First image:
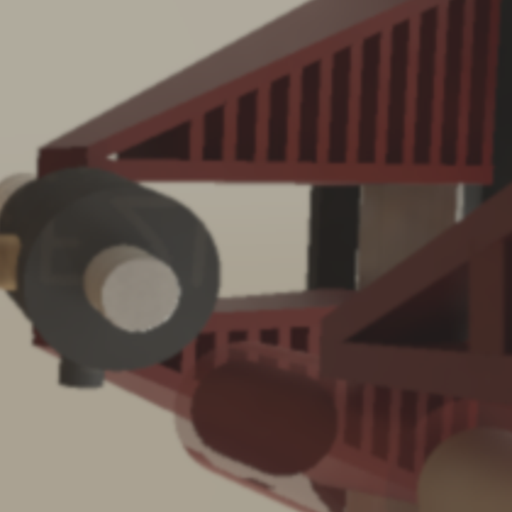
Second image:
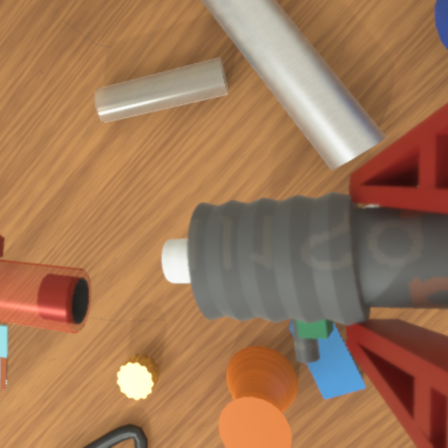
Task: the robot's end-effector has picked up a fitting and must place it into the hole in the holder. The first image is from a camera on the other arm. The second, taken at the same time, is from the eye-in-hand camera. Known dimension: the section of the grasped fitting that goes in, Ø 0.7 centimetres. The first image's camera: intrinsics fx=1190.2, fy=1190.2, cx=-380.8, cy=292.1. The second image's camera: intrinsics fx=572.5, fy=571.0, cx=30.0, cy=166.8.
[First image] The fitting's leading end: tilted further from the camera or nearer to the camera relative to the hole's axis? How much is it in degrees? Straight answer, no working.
nearer, 6°
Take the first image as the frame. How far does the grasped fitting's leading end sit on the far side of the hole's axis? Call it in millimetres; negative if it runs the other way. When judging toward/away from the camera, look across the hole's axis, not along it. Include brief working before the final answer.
The first image: leading end at (139, 294), hole at (240, 409)
The second image: leading end at (170, 260), hole at (80, 300)
Let g be the gap along the axis, d the offset away from the first image's camera, and s the offset downward in the first image
s ≈ -7.3 mm
In the first image it looks 11.0 mm out along the axis: 0.49 g - 0.87 d - 0.06 s = 11.0
In the second image it looks 13.7 mm out along the axis: 0.93 g - 0.33 d + 0.17 s = 13.7
Solving: g = 14.7 mm, d = -3.9 mm
=> -3.9
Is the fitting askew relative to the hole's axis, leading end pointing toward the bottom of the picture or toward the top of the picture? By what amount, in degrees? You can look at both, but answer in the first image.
down, 9°
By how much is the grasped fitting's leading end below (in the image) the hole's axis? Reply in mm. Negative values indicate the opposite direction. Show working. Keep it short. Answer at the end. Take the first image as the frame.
Leading end at (139, 294), hole at (240, 409)
Gap along the axis ≈ 14.8 mm
Pushed straight in, it lands at (220, 309)
Its miss has a component of 92.0 px toward the top of the picture
Scale that way ≈ 12.52 px/mm
Offset = 92.0 / 12.52 = 7.3 mm
=> -7.3
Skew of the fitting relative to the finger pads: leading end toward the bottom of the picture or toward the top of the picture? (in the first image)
down
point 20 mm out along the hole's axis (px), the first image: (133, 373)
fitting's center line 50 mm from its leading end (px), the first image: (34, 216)
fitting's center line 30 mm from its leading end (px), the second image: (383, 256)
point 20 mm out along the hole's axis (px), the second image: (199, 317)
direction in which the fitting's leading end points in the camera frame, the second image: [-0.81, 0.11, 0.58]
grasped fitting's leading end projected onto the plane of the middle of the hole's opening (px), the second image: (86, 252)
